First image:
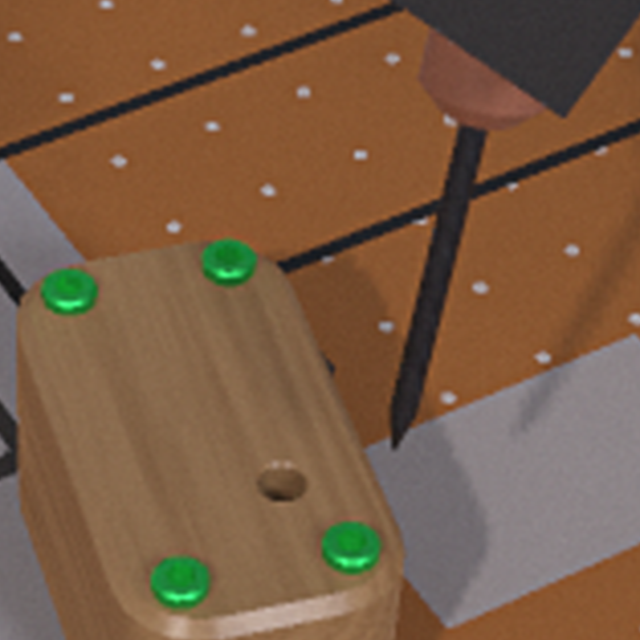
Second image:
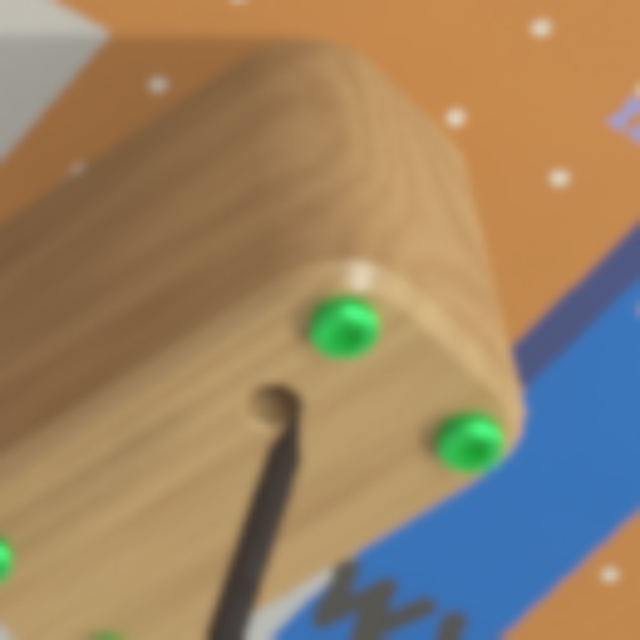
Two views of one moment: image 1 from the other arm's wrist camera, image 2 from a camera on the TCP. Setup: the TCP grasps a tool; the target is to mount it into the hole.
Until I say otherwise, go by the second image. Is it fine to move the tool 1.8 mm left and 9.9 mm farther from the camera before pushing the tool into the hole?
No. Swing the tool's back end 21° right and 3° farther from the camera, pivoting on its tip. Then make that move, and push it straight in.
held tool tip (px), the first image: (393, 450)
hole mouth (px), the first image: (282, 482)
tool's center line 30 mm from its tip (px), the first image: (474, 122)
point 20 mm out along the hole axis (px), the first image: (295, 319)
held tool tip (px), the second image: (298, 413)
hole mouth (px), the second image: (272, 407)
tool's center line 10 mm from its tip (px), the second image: (259, 532)
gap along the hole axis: 9.4 mm
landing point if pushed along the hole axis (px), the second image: (284, 306)
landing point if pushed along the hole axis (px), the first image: (384, 523)

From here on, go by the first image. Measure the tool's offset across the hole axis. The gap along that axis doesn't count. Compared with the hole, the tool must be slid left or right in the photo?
Left

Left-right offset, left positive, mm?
-9.4 mm

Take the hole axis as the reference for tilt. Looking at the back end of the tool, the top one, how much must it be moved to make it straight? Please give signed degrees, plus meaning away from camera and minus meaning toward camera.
-20°

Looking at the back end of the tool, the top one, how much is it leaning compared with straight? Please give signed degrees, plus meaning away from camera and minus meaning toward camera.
+20°

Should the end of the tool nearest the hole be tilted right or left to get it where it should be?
right

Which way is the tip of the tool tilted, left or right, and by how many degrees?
Left, 7 degrees
